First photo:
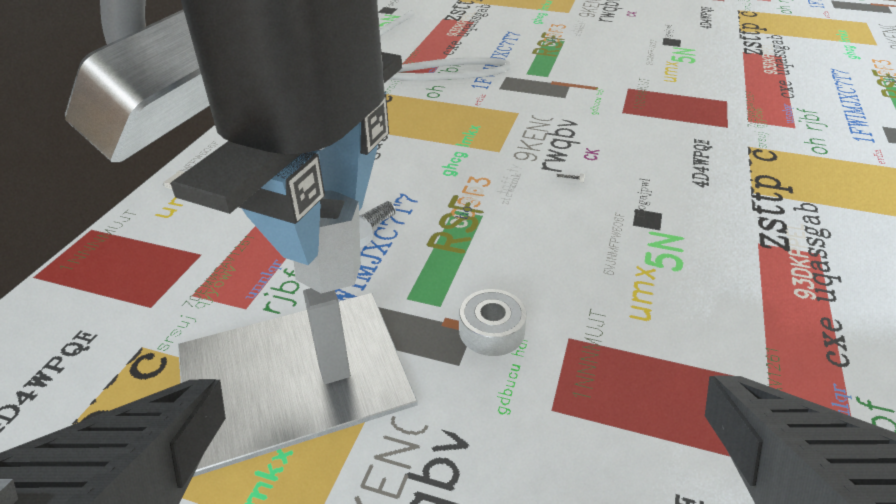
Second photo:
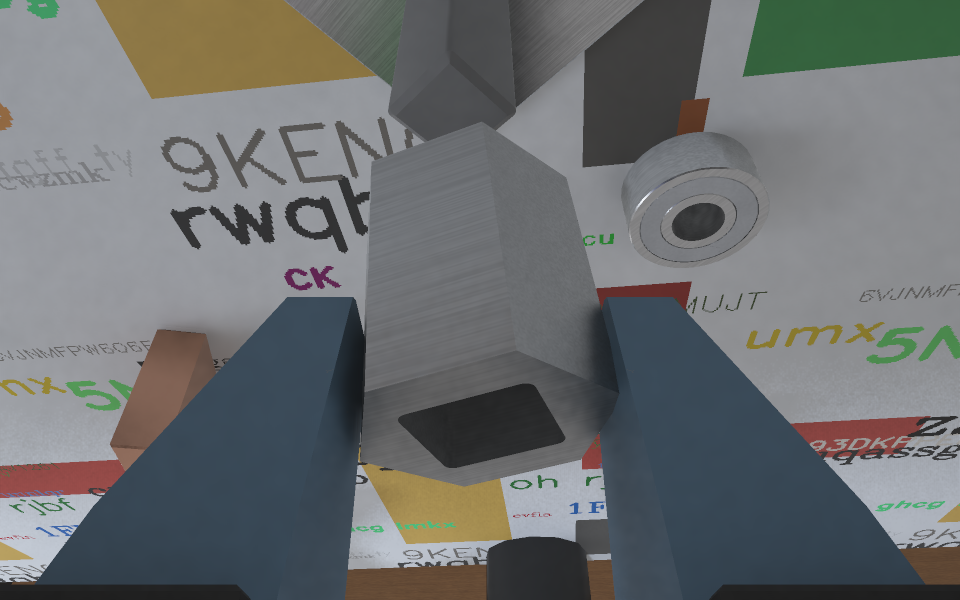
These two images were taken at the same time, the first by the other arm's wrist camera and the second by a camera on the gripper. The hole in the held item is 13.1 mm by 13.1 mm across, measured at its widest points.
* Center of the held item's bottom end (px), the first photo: x=328, y=272
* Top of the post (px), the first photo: x=320, y=294
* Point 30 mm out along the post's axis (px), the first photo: x=309, y=238
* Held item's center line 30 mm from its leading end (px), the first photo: x=324, y=209
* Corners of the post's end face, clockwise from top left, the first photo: x=304, y=289, x=330, y=283, x=335, y=299, x=309, y=306
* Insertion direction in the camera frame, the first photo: [0.00, 0.77, 0.64]
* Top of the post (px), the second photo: x=451, y=115
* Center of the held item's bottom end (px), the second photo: x=462, y=210
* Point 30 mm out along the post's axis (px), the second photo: x=443, y=284
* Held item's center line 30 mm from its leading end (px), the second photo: x=485, y=424
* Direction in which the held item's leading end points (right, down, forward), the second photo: [-0.09, -0.78, 0.62]
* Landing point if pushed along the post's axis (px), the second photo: x=464, y=148
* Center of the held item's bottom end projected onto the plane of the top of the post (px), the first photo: x=332, y=295
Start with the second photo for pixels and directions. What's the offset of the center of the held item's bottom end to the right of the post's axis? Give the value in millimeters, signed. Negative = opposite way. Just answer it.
1.9
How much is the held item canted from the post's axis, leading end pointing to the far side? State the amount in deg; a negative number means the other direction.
-1
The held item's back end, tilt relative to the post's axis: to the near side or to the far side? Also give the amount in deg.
Far side, 1°
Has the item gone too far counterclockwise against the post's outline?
No
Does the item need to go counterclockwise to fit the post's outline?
Yes
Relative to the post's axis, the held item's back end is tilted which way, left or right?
Right
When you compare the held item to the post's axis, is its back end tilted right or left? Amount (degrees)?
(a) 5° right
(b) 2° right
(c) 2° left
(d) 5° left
a
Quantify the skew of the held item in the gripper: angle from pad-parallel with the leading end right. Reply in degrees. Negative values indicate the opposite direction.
-5
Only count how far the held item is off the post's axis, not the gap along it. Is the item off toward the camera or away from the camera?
away from the camera
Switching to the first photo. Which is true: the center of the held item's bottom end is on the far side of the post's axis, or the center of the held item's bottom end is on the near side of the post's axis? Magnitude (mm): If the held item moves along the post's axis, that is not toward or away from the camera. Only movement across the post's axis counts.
Near side, 2.1 mm
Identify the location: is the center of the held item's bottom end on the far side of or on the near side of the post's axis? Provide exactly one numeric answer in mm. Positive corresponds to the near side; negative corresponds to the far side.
2.1
